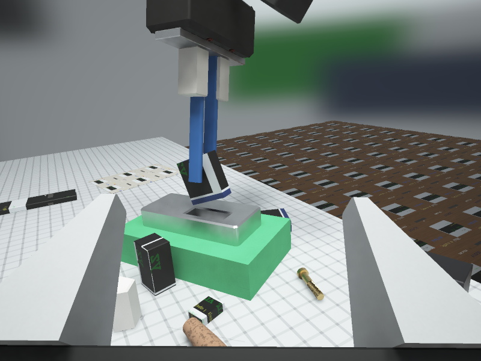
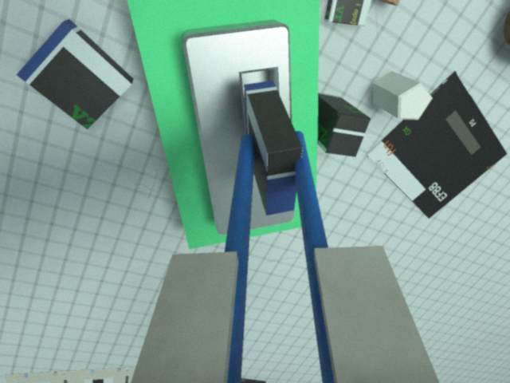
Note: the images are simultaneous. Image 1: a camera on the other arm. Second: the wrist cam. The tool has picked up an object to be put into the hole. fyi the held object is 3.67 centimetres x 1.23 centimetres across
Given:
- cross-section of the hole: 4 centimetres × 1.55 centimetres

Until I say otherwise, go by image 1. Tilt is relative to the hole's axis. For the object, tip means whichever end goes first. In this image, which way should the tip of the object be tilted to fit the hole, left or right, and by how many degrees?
Left, 15 degrees
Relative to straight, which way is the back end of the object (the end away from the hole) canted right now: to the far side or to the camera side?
Far side
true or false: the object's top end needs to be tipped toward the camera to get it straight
true
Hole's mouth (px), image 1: (207, 212)
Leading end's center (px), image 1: (212, 199)
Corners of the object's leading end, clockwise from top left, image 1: (193, 205), (200, 200), (231, 192), (224, 197)
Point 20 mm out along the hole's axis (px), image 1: (205, 192)
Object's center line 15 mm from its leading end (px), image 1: (205, 183)
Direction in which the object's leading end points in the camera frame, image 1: [0.35, 0.93, 0.14]
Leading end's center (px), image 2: (258, 117)
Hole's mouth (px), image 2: (262, 114)
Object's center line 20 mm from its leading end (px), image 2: (269, 148)
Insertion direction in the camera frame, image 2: [-0.20, -0.52, 0.83]
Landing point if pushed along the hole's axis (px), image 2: (253, 109)
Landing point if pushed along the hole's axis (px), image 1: (213, 211)
